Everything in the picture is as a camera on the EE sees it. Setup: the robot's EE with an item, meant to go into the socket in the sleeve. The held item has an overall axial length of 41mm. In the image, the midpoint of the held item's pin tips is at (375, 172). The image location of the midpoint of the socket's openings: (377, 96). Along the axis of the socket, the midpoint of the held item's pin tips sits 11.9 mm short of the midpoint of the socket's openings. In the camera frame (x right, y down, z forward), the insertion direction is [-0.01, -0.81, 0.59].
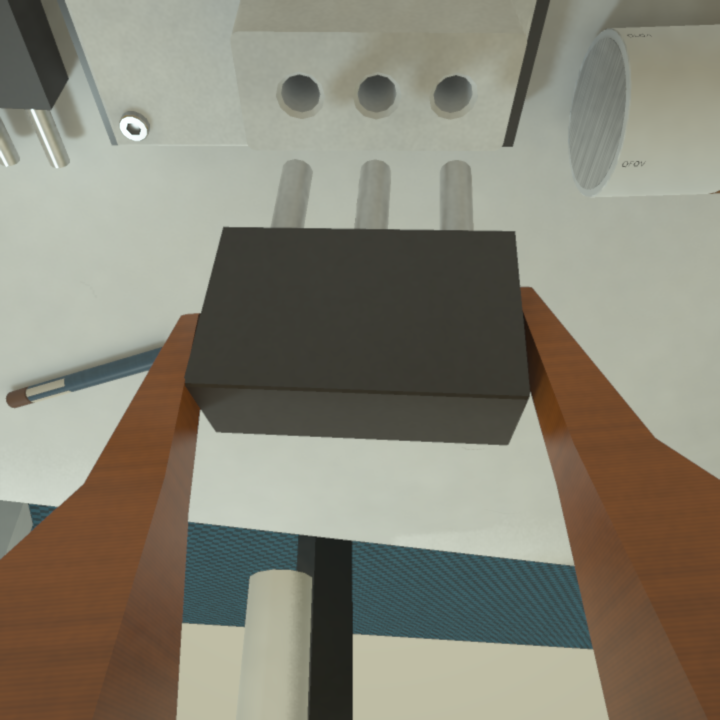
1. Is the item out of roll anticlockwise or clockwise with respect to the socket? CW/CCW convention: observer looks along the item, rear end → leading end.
anticlockwise
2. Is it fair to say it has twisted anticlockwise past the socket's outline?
Yes
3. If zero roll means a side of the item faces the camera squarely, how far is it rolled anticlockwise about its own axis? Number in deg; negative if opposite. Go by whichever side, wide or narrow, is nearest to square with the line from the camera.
5
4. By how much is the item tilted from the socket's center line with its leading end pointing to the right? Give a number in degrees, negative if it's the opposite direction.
5
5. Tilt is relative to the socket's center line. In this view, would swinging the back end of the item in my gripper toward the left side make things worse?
Yes
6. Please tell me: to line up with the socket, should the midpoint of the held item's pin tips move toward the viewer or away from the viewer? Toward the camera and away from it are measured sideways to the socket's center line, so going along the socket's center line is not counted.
toward
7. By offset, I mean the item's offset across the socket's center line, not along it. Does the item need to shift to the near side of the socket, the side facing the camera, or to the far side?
near
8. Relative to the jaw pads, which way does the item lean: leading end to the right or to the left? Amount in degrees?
right, 8°
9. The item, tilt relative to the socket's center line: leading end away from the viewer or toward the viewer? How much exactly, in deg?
toward, 5°
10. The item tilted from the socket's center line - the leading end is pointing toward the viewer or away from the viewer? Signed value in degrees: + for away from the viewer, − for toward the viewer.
-5
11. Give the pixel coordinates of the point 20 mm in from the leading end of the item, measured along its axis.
(367, 275)
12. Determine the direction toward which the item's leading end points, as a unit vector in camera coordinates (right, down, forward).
[0.07, -0.86, 0.51]
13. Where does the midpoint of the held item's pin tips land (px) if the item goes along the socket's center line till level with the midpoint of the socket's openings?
(373, 127)
